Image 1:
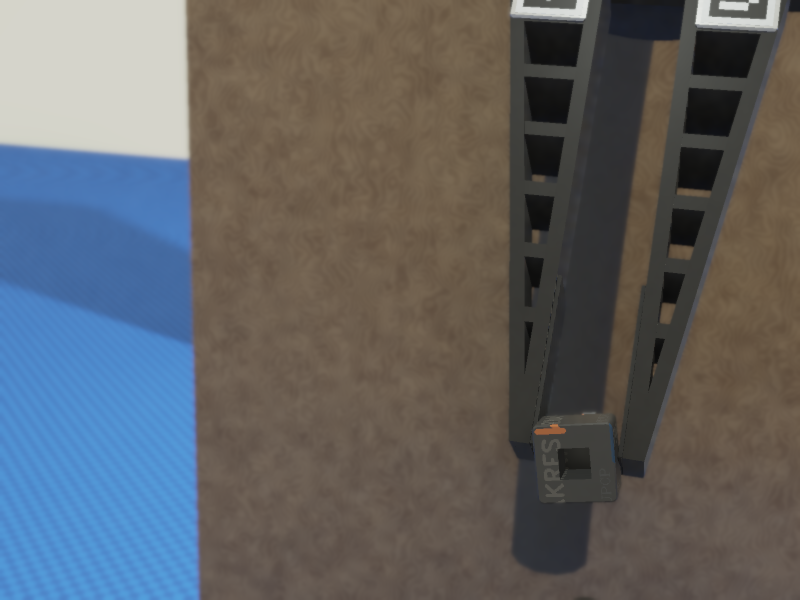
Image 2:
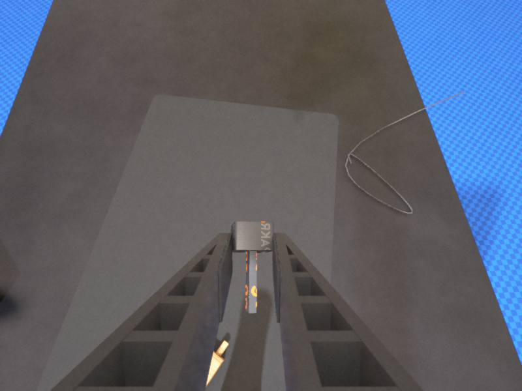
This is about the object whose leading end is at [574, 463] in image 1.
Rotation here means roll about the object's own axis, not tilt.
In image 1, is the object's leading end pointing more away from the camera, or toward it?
Toward
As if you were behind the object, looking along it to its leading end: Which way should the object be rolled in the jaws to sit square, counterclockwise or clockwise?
Counterclockwise
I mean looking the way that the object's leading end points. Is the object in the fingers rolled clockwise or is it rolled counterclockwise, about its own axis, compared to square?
Clockwise
